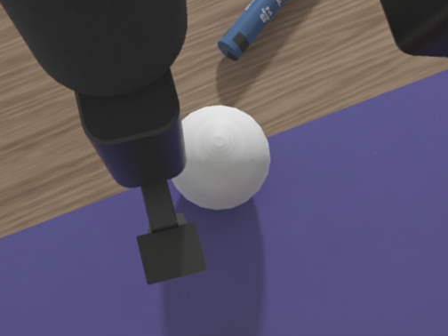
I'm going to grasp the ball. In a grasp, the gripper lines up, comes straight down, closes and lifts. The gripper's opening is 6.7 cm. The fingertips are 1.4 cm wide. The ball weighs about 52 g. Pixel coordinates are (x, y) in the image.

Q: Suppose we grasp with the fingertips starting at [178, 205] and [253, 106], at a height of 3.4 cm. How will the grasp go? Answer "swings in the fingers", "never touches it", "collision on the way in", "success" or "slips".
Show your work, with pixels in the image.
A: Way in: clear.
The fingers overlap it by 2.1 cm from their tips.
Width at the pads: 5.3 cm
Once gripped, the pads press on it about 10° from head-on.
Weight: about 52 g
Center of mass: [218, 157], 0.1 cm horizontally from the middle of where it's gripped
The pads can hold that.
Answer: success
